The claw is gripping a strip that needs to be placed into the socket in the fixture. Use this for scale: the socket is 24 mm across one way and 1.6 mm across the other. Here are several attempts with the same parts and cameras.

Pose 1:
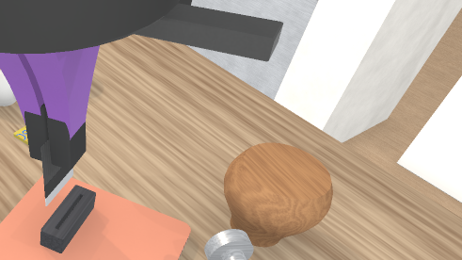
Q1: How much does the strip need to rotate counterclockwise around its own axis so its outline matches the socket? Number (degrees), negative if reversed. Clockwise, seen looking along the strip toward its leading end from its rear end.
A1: 1

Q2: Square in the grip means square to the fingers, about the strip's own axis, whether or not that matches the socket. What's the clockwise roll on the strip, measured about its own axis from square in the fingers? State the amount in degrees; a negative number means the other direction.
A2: 0

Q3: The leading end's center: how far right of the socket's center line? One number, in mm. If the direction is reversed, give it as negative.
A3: -4.8

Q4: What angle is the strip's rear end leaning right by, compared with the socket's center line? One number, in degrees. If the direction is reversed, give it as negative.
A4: -7

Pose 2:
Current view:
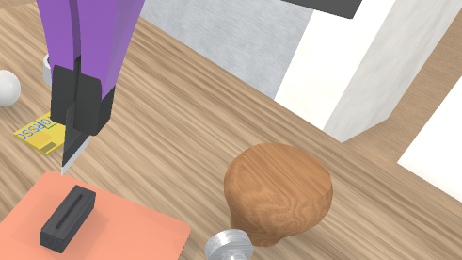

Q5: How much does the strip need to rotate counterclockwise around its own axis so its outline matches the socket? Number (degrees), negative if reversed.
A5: 0

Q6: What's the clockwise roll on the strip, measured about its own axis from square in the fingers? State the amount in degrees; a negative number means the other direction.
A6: 0

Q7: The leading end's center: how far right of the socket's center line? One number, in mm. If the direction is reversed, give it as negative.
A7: 0.0

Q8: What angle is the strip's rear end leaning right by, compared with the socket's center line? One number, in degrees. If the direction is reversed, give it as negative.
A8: 0

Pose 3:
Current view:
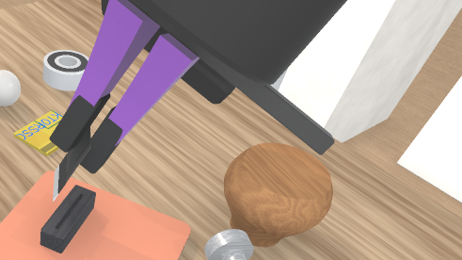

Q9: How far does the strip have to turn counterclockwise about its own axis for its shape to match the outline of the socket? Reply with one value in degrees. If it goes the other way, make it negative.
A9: -23

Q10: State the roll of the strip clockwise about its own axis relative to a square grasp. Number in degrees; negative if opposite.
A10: -23

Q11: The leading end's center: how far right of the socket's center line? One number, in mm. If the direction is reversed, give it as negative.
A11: -7.4

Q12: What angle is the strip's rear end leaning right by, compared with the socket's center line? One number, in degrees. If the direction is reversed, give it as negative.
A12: 26

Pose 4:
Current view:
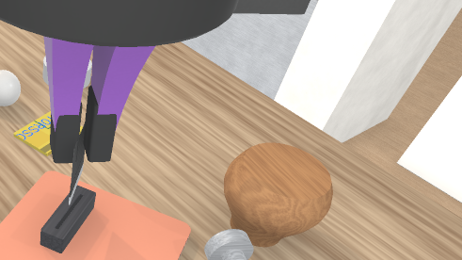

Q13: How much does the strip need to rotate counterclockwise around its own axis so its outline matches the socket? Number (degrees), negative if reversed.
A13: -13

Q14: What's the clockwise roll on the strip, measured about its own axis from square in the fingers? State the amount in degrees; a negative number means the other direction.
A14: 23

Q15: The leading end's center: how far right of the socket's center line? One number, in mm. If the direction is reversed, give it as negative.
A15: 1.5

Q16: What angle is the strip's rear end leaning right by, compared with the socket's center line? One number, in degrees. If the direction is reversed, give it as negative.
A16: -1

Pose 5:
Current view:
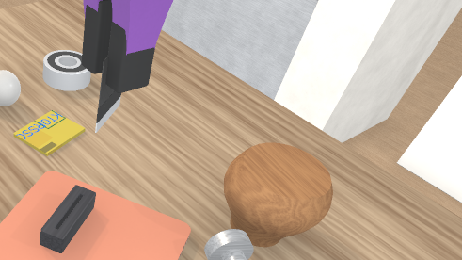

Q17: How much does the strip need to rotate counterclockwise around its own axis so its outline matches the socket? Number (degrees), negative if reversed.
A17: 0

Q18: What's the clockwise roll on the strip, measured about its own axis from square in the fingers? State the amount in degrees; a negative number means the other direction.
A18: -31

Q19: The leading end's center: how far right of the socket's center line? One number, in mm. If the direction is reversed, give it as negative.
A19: 10.2

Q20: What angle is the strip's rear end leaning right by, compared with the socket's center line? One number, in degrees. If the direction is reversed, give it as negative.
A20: -1

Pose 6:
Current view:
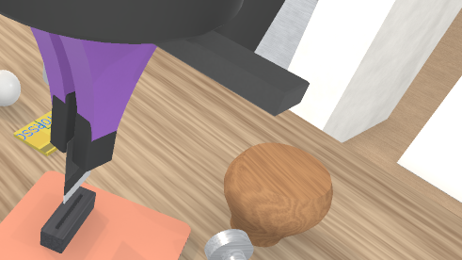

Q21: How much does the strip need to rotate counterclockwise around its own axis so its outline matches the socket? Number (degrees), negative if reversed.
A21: 2

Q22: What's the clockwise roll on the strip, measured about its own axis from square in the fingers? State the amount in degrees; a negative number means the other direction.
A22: -22

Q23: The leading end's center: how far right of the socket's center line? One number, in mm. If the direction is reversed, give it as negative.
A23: 2.1

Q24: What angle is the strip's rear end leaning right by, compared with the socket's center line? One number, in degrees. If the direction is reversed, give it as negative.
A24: -2

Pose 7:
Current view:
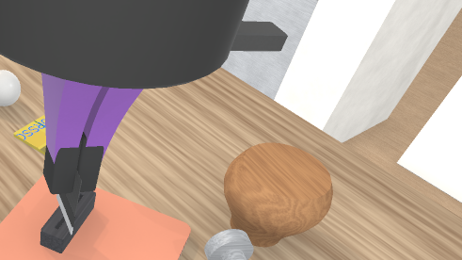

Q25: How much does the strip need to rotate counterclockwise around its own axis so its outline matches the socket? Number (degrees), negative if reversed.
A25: -42

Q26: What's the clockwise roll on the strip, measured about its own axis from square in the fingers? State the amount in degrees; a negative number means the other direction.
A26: 0

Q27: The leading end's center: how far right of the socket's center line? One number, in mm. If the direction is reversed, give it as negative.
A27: -2.2

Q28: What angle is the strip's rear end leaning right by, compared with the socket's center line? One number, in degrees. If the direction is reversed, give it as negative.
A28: 3

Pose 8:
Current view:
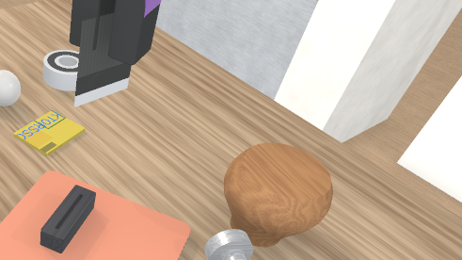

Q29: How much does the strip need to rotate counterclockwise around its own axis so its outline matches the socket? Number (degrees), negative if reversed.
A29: 26

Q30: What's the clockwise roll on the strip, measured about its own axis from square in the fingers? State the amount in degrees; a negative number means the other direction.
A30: 23

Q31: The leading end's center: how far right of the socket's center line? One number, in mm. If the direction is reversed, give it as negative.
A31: 6.5

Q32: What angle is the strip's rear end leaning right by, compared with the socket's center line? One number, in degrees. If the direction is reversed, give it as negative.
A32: 0
